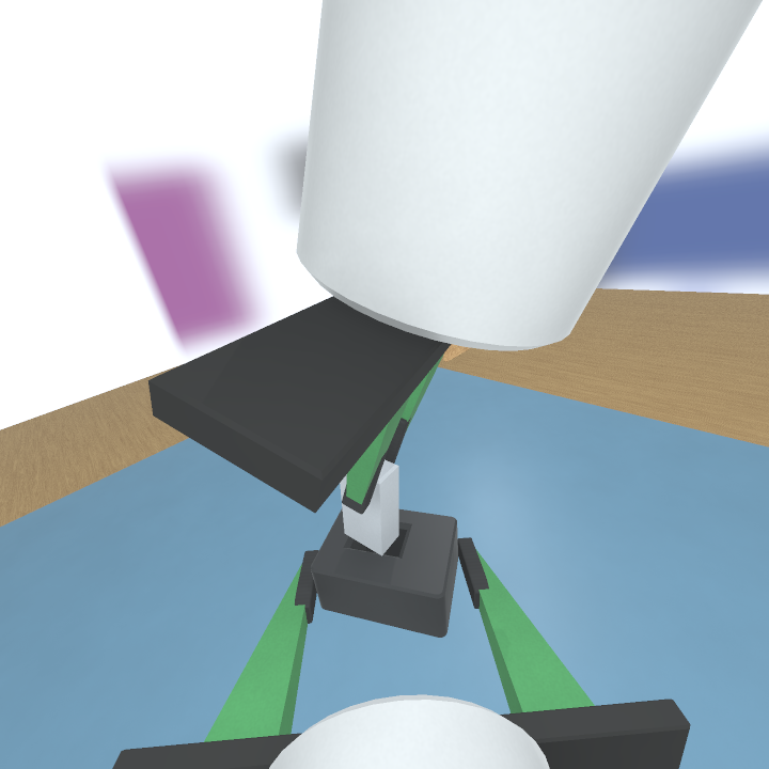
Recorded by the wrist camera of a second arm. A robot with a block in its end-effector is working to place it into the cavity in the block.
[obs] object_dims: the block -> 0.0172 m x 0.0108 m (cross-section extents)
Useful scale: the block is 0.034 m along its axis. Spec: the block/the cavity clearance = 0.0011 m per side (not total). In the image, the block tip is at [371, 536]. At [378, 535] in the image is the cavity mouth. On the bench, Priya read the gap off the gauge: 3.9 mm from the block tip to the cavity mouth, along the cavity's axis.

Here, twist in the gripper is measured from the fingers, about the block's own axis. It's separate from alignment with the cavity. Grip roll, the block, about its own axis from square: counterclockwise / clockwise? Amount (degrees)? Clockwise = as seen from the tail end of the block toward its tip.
clockwise, 10°
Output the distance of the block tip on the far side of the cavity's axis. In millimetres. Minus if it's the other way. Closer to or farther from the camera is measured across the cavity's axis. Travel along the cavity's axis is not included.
-3
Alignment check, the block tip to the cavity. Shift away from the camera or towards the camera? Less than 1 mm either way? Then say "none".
away
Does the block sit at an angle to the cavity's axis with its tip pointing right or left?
left
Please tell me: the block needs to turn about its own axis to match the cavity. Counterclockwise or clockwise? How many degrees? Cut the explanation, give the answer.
counterclockwise, 18°
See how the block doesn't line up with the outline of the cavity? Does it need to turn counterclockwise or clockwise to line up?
counterclockwise
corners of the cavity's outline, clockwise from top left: [361, 519], [406, 526], [398, 553], [349, 545]
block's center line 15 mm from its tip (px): [370, 505]
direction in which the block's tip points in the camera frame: [0.02, 0.89, 0.45]
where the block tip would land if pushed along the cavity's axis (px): [373, 543]
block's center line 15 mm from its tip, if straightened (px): [366, 505]
